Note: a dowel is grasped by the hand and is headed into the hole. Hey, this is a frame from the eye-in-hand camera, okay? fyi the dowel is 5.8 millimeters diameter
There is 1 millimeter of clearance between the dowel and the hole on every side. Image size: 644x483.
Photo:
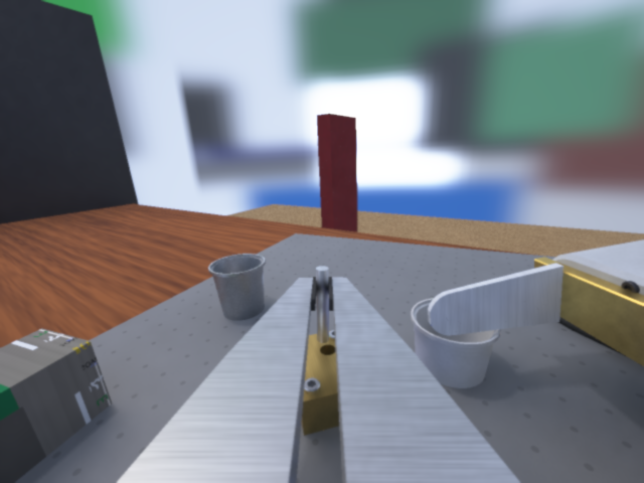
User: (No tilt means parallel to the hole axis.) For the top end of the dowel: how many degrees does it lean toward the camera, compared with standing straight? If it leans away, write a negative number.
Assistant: -2°
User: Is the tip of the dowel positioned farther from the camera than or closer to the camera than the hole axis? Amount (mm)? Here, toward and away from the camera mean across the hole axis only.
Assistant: farther, 4.1 mm
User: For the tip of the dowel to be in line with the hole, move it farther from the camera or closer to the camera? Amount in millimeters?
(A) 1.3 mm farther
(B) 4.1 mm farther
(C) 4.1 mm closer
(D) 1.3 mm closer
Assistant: C
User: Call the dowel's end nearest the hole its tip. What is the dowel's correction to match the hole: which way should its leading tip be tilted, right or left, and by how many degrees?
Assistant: Right, 2 degrees
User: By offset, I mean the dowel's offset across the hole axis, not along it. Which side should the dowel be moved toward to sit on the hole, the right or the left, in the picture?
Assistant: right
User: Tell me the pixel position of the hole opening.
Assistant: (328, 349)
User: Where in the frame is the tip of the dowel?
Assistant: (323, 339)
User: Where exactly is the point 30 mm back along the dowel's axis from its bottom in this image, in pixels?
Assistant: (322, 283)
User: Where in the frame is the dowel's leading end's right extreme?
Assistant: (328, 339)
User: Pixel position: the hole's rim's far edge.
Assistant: (327, 344)
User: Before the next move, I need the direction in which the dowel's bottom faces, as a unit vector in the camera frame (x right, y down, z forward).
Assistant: [0.01, 0.96, 0.27]
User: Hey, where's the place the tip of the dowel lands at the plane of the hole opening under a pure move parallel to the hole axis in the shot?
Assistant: (323, 344)
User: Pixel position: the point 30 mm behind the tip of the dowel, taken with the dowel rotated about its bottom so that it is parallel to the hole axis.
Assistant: (320, 284)
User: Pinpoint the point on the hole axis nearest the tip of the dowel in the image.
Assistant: (327, 344)
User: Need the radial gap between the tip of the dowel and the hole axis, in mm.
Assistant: 4.6 mm
